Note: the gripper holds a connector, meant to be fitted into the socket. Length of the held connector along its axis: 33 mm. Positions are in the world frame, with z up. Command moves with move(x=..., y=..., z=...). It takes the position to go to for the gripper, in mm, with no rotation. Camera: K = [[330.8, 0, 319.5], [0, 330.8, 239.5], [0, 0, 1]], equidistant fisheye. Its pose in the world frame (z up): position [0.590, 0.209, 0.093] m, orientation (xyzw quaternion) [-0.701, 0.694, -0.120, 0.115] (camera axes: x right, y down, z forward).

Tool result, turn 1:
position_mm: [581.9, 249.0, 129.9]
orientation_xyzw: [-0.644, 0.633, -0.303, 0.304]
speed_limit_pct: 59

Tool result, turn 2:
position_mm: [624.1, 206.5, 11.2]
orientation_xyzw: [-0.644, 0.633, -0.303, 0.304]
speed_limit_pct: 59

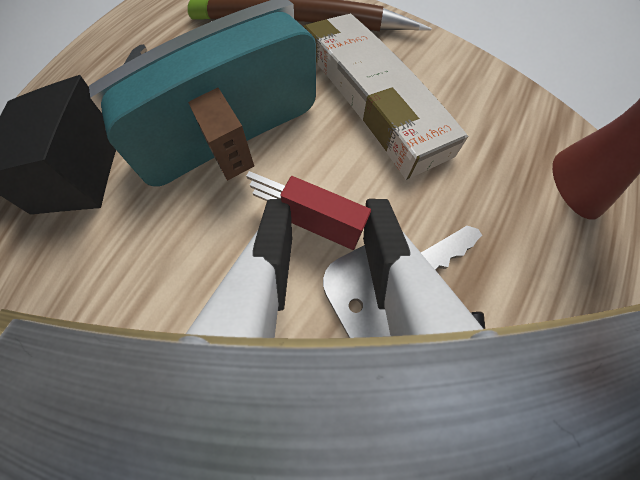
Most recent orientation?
[-0.644, 0.633, -0.303, 0.304]
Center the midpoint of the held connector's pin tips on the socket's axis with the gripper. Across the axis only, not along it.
move(x=623.7, y=207.2, z=17.4)
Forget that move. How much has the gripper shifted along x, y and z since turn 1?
[42.2, -42.5, -118.7]
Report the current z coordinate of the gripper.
11.2
